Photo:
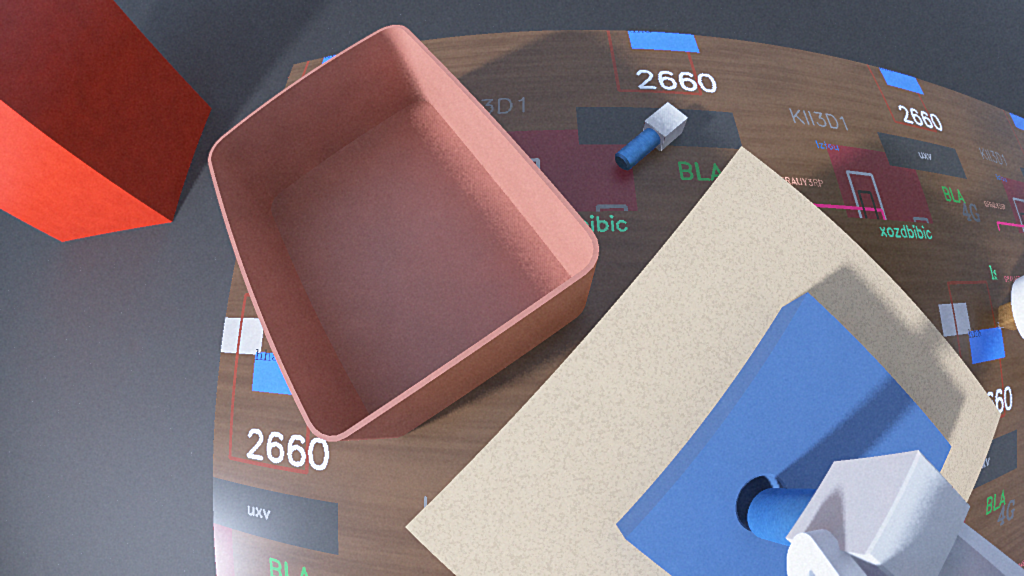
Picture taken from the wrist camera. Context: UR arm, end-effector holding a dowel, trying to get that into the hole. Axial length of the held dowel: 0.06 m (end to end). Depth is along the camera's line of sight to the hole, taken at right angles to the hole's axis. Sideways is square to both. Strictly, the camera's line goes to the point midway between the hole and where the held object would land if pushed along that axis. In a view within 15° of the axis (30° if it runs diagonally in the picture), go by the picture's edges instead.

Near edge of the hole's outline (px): (740, 494)
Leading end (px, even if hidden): (768, 513)
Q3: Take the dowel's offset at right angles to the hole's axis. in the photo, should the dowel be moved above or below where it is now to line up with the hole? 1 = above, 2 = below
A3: 1
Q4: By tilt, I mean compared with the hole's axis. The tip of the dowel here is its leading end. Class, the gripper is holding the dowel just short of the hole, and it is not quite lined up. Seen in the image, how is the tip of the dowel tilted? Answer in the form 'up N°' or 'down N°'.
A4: down 4.9°
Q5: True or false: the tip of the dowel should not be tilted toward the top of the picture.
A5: False
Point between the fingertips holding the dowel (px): (860, 528)
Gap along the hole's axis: 3.0 mm
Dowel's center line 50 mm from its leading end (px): (887, 527)
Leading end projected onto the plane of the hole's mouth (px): (763, 511)
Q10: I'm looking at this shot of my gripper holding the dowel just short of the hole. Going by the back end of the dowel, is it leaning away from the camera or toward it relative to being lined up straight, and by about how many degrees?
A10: Toward the camera, 3.1°
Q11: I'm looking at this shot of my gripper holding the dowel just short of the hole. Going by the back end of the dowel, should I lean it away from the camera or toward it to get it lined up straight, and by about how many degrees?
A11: Away from the camera, 3.1°
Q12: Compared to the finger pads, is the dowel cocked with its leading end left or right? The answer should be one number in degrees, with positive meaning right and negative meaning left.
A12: 0.9
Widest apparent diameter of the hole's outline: 57 px
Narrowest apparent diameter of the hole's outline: 46 px
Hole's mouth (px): (762, 503)
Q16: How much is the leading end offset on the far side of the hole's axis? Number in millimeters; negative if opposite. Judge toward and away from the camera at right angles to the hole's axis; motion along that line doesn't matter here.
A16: 1.3
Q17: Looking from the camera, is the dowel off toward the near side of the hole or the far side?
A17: Far side
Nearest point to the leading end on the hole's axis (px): (767, 504)
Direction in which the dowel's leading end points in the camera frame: [0.10, 0.39, 0.92]
